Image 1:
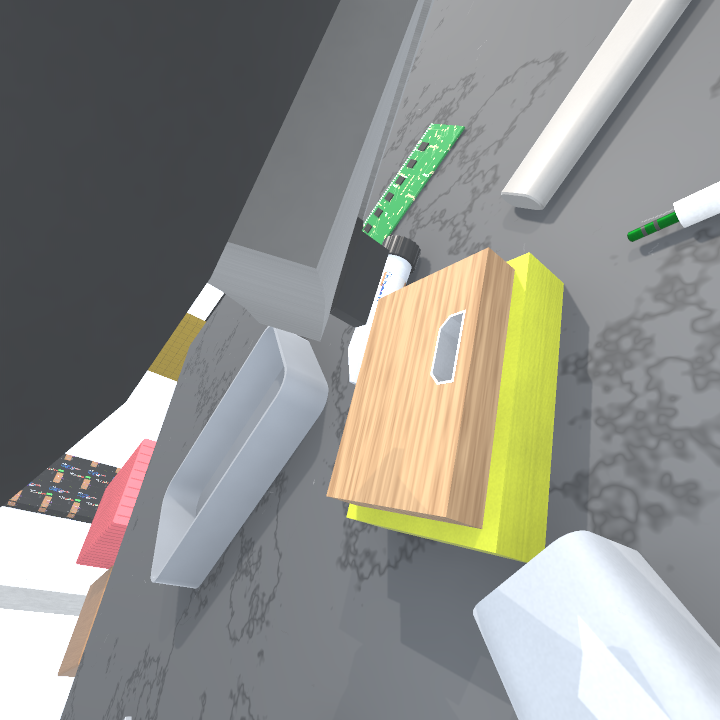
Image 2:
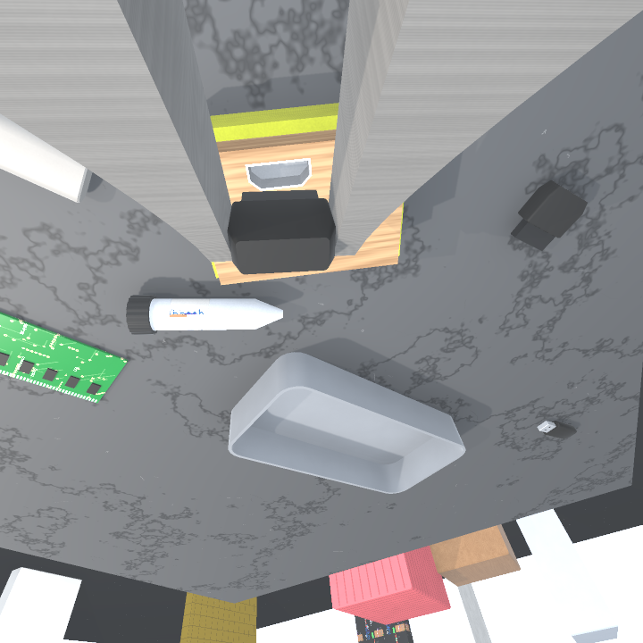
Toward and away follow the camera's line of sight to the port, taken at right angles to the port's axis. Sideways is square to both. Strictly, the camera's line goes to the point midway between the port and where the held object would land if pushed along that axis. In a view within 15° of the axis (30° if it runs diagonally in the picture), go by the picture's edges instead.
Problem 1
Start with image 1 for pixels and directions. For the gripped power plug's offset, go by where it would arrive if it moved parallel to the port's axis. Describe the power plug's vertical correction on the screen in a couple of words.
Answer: Move it down

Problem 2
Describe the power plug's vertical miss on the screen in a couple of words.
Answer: Too far up

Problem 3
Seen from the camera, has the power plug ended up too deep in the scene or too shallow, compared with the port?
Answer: Too shallow

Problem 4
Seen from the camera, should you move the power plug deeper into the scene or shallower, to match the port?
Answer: Deeper

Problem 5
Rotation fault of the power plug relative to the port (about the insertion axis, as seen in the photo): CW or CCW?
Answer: CW
